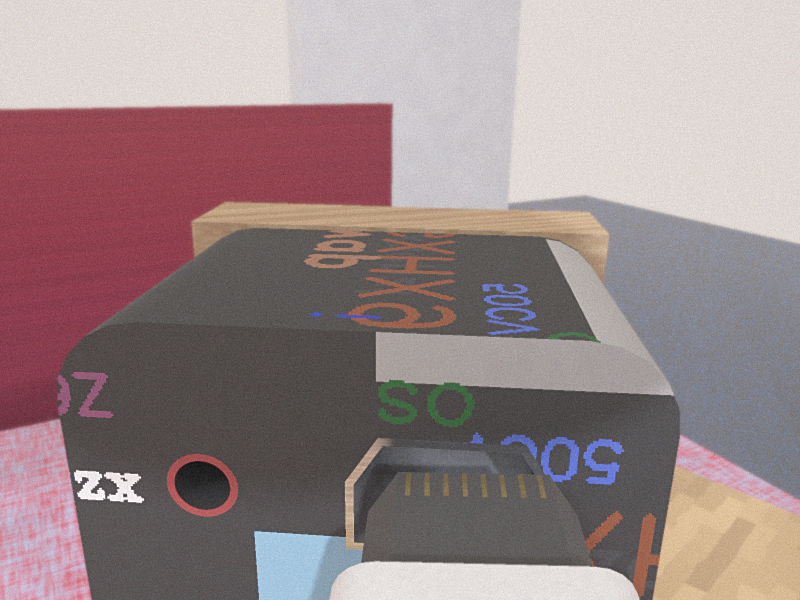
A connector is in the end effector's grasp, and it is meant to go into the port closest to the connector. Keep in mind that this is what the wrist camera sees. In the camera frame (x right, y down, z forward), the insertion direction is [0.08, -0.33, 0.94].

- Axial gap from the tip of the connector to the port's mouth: 6.9 mm
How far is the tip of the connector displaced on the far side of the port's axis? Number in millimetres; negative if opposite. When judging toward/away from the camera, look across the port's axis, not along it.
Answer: -2.2
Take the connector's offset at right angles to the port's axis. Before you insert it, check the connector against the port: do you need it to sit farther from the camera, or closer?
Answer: Farther
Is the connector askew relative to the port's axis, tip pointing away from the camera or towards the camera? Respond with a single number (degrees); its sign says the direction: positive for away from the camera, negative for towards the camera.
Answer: -3
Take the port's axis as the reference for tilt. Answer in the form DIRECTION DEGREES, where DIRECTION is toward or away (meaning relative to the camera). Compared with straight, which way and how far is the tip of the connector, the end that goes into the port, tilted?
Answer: toward 3
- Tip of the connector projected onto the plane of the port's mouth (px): (470, 484)
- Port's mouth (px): (449, 500)
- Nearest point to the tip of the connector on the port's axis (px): (448, 538)
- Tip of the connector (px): (471, 522)
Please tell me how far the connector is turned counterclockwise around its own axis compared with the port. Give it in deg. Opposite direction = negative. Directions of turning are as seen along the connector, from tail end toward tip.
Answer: 1
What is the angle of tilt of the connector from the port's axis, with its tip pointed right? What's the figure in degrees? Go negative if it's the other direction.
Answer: -2
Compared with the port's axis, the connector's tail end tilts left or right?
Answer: Right
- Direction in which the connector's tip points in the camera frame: [0.05, -0.38, 0.92]
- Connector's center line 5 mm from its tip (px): (474, 556)
